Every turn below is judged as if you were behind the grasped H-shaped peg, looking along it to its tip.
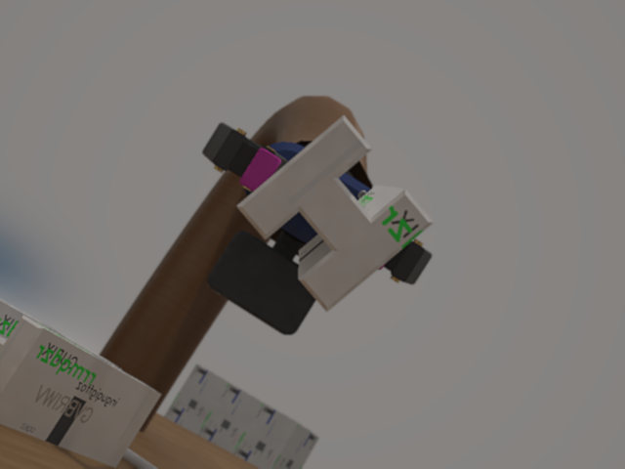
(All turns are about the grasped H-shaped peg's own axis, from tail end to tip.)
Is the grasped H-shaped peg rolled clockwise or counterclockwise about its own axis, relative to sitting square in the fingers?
Counterclockwise
